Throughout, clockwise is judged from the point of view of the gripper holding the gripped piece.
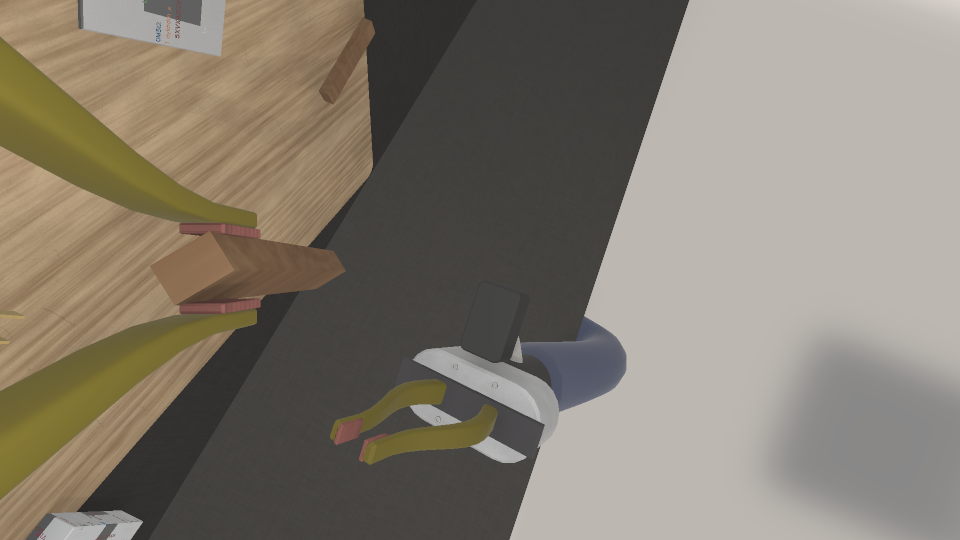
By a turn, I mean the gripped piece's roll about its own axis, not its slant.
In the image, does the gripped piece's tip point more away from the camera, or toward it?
Away
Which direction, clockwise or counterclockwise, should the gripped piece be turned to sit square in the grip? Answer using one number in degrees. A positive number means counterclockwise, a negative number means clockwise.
-31.4
